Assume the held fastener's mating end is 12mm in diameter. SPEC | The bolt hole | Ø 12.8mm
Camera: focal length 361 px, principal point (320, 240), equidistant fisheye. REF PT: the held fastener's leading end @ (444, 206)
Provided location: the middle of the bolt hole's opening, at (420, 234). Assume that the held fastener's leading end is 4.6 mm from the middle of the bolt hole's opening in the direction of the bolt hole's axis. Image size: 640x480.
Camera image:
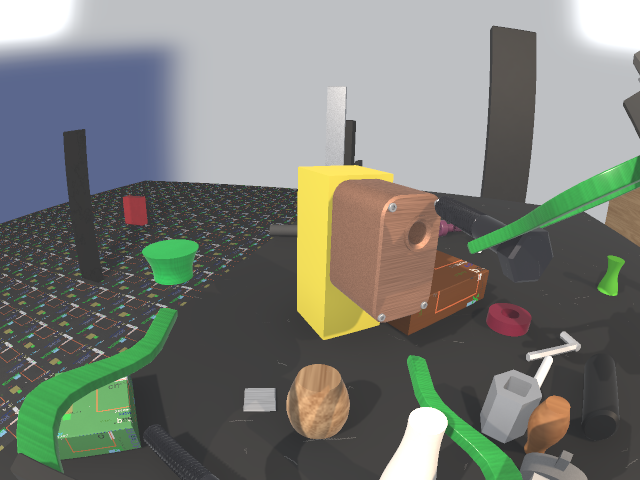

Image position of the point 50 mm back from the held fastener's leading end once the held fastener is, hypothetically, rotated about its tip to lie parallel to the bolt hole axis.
(522, 232)
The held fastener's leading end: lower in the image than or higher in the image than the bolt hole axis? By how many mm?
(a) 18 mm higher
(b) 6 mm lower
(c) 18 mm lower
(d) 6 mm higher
a
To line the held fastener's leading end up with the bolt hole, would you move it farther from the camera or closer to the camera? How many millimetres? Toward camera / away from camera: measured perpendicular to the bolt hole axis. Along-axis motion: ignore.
Closer, 6 mm
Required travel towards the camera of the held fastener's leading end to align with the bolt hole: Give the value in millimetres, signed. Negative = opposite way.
6
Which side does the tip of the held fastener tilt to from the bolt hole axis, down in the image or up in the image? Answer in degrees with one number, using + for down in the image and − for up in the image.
-6
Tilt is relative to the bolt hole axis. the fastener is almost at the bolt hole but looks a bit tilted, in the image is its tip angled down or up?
its tip is angled up.
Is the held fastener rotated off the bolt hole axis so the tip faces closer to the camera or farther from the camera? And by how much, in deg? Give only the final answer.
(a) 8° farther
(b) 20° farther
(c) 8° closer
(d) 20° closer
b
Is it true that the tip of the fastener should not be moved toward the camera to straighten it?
No
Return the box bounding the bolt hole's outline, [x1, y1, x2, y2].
[410, 222, 428, 245]
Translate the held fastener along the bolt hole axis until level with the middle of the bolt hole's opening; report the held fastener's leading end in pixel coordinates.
(438, 204)
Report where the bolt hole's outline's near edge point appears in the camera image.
(411, 231)
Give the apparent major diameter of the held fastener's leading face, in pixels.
22 px
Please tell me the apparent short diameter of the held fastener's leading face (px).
19 px
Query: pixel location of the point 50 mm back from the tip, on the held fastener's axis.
(493, 234)
